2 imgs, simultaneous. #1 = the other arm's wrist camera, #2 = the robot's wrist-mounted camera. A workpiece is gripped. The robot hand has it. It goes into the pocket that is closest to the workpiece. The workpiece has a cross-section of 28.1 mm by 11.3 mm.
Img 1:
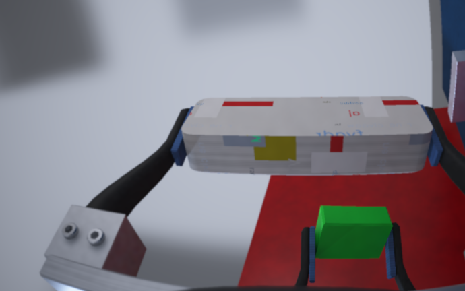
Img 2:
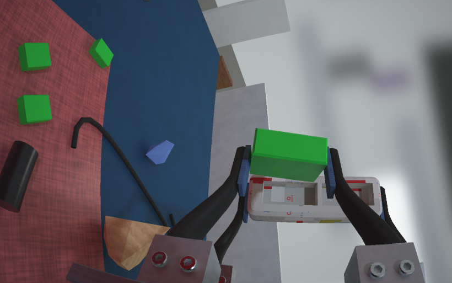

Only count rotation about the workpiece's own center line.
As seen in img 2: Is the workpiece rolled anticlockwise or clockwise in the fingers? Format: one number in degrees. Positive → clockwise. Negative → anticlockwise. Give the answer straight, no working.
3
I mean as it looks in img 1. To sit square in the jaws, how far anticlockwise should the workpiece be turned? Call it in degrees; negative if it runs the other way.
-3
